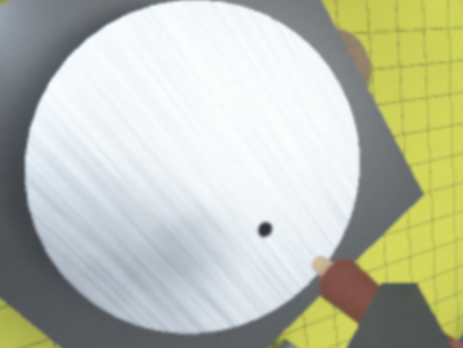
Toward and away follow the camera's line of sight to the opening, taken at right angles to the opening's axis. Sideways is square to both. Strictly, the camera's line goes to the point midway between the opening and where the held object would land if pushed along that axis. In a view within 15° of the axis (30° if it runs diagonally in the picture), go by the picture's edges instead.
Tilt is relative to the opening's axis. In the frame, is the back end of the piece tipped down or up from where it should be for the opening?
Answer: down
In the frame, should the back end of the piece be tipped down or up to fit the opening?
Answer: up
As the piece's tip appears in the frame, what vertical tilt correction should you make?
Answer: Tip tilted down
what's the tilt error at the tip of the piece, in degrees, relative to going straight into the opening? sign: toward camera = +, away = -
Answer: +9°
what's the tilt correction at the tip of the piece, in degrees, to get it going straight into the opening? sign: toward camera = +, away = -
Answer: -9°
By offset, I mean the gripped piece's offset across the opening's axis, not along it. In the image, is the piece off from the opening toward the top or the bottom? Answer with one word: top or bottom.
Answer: bottom
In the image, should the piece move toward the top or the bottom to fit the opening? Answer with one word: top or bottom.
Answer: top
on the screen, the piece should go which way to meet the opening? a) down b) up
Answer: b
